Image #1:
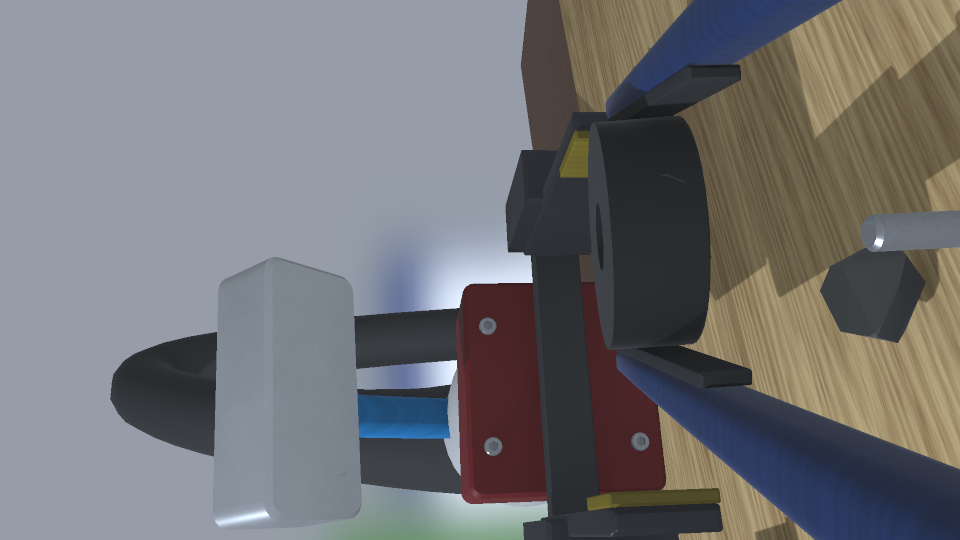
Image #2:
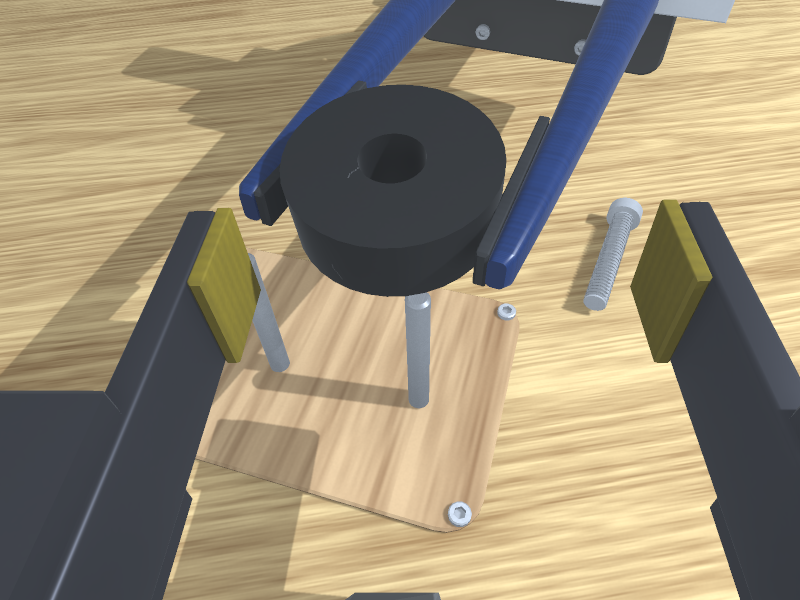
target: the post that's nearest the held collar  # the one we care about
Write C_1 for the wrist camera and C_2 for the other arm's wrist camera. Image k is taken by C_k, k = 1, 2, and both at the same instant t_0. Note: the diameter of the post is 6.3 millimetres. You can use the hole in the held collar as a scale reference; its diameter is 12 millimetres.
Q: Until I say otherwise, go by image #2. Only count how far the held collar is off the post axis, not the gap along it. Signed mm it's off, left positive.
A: 3.8 mm
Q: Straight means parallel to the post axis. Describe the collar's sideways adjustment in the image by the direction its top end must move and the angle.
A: Right, 2°
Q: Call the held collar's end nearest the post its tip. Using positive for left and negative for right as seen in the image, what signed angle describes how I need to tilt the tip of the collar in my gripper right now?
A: 2°
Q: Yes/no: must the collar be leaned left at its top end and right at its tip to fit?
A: no
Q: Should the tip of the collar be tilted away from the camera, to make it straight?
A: No
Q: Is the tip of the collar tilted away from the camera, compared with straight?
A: Yes
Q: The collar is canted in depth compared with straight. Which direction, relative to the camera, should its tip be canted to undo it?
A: Toward the camera
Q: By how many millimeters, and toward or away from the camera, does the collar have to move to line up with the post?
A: 3.5 mm away from the camera.
